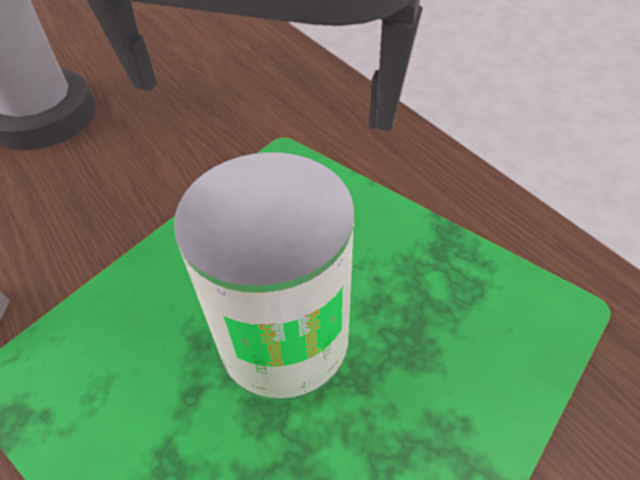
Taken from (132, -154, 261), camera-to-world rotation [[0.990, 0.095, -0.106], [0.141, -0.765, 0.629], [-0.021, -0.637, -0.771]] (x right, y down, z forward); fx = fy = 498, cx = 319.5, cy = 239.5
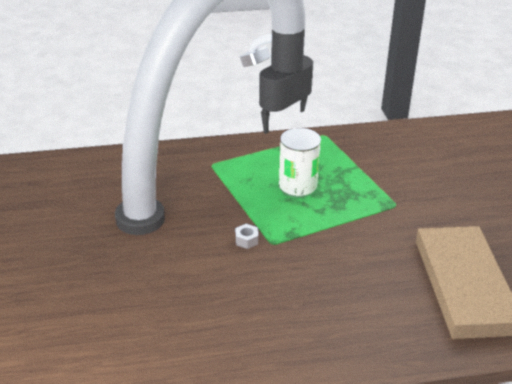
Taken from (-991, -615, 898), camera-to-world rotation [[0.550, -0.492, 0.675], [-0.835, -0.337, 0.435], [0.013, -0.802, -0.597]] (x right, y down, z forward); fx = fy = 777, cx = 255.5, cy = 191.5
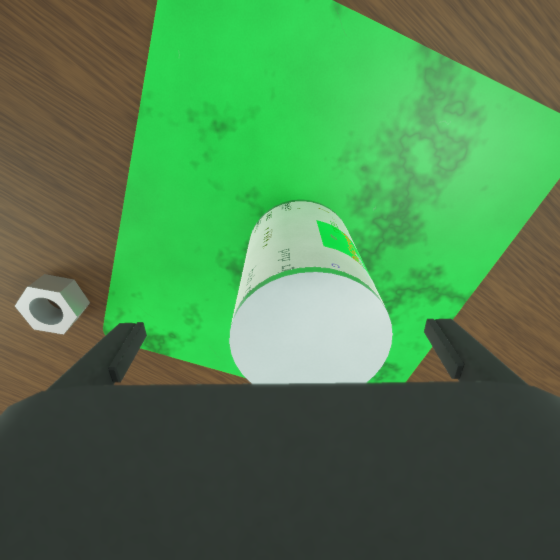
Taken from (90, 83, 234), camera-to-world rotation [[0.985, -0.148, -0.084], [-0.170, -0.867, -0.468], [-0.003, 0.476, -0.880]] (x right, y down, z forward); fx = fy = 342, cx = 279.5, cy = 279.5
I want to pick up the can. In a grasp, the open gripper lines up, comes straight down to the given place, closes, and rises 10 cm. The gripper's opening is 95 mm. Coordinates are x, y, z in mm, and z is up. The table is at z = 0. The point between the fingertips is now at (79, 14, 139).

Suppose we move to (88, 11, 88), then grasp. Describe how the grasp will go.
It slips out as the fingers close.

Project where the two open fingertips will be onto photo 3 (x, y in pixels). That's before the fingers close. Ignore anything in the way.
(202, 266) and (403, 263)

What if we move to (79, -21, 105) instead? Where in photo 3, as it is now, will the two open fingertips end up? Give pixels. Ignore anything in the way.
(196, 344) and (396, 341)

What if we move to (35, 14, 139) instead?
(27, 345) and (296, 342)

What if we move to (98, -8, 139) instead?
(215, 368) and (475, 365)

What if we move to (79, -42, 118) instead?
(202, 395) and (404, 393)

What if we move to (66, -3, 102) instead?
(158, 313) and (364, 310)

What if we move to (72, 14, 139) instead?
(124, 331) and (401, 328)

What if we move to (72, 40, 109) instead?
(130, 229) and (378, 225)
